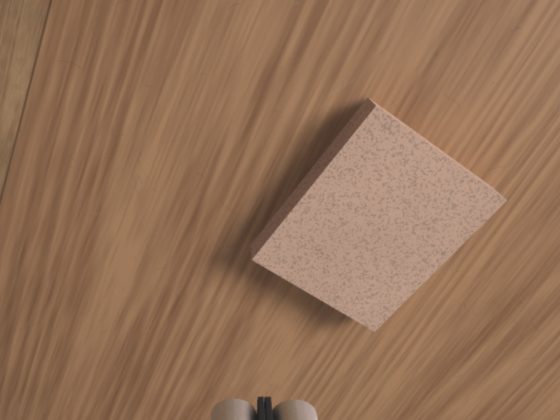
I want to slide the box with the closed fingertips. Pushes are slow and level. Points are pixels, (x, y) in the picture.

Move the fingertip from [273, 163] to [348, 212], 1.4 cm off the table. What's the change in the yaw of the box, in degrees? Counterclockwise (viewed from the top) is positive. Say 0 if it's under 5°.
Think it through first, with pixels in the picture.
In the picture, it goes mostly right.
The center of mass is at [371, 223].
The push's line passes through the center of mass.
Pushing right, through the center of mass, slides it with almost no turn.
Answer: 0
